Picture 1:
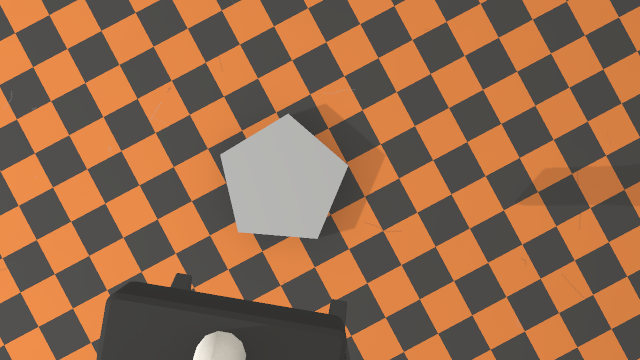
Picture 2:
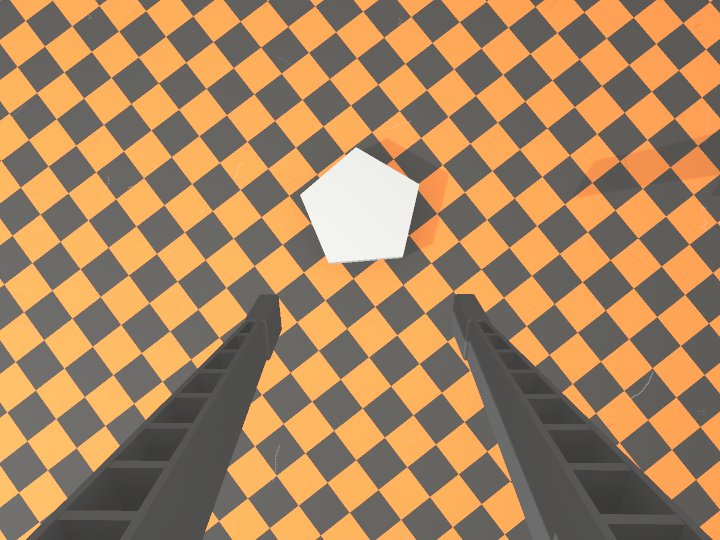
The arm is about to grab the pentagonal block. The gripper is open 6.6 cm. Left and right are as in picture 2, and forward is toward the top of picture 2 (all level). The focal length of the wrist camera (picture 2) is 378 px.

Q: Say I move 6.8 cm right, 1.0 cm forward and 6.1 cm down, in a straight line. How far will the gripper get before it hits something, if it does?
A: All the way
